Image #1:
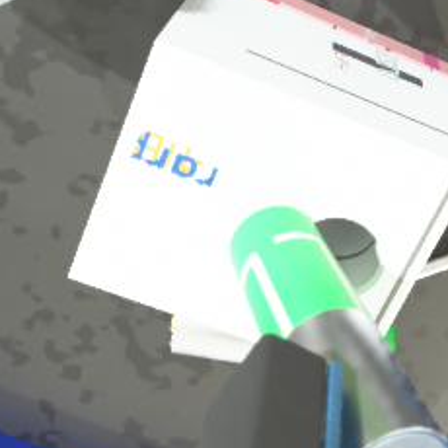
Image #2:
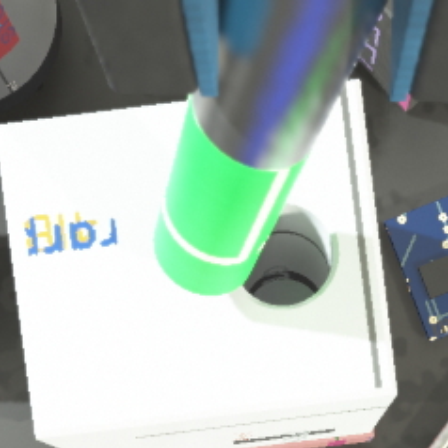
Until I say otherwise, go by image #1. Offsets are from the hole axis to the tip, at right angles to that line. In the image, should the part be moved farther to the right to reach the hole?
Yes

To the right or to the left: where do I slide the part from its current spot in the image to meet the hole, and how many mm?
To the right, 13 mm

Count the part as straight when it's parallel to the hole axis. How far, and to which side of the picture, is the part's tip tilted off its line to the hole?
21° to the left

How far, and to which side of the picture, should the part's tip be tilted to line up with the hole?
21° to the right

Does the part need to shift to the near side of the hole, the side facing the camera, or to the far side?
far

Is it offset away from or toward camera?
Toward

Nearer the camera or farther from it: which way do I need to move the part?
Farther from it.
